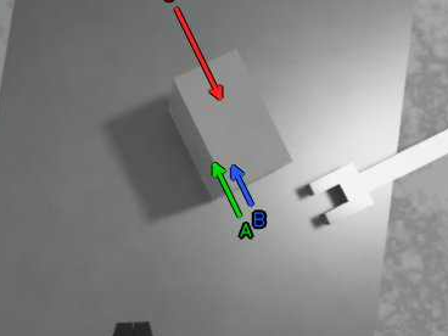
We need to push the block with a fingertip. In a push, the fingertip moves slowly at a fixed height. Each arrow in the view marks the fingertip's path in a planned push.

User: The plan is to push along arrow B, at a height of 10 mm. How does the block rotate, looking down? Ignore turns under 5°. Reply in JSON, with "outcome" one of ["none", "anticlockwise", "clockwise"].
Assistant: {"outcome": "none"}

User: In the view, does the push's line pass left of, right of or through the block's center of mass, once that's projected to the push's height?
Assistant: Through it

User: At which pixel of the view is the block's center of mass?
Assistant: (223, 132)

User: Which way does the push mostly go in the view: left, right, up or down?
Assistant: up

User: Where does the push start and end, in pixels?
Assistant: From (251, 204) to (233, 167)
